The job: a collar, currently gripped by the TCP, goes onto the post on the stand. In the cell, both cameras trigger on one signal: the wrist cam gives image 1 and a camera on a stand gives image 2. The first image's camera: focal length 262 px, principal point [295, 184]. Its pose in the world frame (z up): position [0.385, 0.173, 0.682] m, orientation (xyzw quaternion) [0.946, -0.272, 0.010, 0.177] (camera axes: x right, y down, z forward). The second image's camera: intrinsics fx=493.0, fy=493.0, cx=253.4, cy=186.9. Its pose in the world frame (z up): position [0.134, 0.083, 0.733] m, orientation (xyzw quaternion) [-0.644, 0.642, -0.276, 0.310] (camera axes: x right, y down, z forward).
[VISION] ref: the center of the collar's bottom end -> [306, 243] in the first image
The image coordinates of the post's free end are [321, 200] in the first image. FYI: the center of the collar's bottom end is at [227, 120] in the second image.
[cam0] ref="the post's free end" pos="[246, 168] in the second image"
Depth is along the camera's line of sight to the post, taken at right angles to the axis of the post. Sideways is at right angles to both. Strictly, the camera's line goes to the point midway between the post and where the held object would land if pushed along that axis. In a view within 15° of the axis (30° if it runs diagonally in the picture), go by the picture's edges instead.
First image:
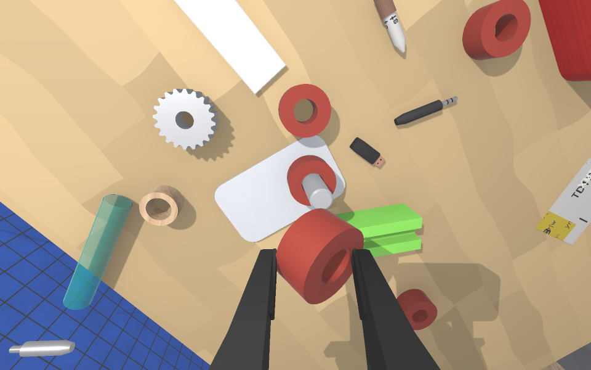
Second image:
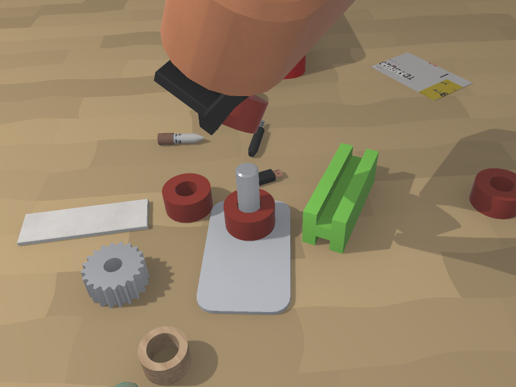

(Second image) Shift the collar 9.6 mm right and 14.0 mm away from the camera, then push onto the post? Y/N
No. Swing the collar's rear end 26 degrees left and 23 degrees towards the camera, pivoting on its leading end. Then make that move, and slide it straight on.
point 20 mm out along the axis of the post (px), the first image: [329, 214]
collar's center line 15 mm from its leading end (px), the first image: [331, 262]
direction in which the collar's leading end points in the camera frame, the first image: [-0.64, -0.39, 0.66]
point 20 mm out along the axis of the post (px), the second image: [245, 143]
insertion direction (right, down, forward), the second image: [0.04, 0.75, 0.66]
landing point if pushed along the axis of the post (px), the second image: [232, 183]
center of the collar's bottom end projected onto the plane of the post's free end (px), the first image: [294, 202]
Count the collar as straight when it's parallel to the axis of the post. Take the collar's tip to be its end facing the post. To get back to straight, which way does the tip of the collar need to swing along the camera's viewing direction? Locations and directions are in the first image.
Away from the camera
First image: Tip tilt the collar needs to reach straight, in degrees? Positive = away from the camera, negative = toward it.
+22°
